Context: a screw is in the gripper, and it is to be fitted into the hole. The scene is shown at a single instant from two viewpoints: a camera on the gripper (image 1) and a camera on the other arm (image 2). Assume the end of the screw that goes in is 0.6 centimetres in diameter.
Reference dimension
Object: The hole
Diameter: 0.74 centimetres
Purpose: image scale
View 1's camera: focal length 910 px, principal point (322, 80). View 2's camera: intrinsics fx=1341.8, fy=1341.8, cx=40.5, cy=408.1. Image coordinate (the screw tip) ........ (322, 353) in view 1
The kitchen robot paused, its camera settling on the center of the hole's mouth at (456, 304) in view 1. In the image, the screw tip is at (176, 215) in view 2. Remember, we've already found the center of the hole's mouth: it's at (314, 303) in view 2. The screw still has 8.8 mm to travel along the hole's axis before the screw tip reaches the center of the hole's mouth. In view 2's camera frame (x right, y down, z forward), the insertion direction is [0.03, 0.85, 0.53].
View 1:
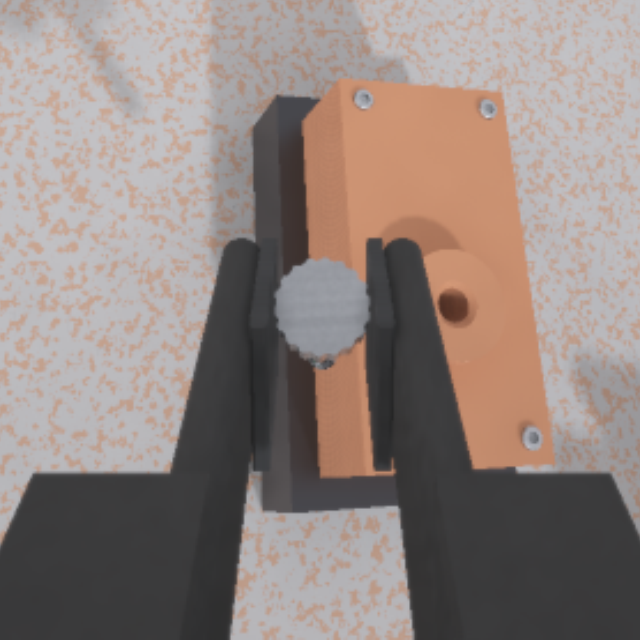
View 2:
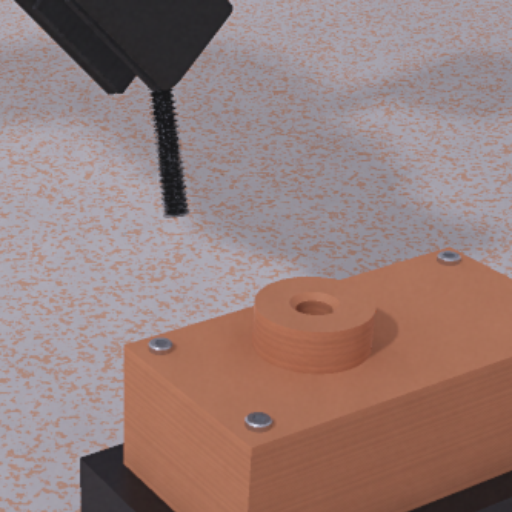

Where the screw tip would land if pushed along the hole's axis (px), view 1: (308, 359)
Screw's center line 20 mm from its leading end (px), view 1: (322, 335)
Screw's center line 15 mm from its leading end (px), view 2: (167, 144)
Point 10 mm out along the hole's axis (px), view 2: (318, 258)
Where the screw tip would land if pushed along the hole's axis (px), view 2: (175, 253)
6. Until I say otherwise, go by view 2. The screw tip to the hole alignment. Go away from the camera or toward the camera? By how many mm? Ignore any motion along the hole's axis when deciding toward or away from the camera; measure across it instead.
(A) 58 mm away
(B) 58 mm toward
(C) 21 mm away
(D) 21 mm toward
D
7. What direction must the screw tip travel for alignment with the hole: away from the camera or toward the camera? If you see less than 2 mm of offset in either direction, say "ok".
Toward
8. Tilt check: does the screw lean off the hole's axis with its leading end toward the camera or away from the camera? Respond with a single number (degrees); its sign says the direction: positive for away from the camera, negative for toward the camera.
-16
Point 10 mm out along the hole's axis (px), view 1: (477, 295)
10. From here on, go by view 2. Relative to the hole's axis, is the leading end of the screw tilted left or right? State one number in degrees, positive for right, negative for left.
9
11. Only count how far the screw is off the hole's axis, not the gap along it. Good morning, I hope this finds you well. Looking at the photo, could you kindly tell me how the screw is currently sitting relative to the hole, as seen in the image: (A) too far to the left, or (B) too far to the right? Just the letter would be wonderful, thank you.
A
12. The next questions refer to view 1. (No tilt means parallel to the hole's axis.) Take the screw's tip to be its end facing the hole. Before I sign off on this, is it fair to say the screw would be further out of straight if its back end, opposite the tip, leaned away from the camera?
No
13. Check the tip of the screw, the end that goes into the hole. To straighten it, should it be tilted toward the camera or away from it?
Toward the camera
